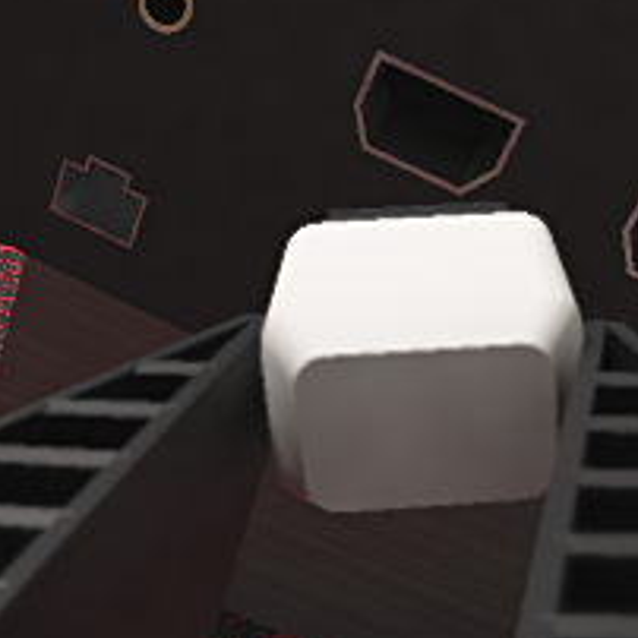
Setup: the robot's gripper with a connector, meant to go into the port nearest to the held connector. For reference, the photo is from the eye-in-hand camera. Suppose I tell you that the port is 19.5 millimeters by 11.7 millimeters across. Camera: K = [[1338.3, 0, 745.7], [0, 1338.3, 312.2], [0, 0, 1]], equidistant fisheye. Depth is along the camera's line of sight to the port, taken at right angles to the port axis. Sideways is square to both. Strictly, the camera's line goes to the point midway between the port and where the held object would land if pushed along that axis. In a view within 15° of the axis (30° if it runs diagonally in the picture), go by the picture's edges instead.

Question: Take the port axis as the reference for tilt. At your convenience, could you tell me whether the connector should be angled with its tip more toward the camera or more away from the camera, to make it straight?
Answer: Toward
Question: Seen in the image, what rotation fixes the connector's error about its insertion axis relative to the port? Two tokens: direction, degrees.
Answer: clockwise 26.4
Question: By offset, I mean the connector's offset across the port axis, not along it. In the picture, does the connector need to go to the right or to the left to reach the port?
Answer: It needs to go to the left.
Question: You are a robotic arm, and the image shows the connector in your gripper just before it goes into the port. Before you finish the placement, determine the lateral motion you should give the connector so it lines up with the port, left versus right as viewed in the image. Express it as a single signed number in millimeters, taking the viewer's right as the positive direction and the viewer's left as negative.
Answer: -5.2 mm
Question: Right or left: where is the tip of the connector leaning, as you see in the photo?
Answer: left
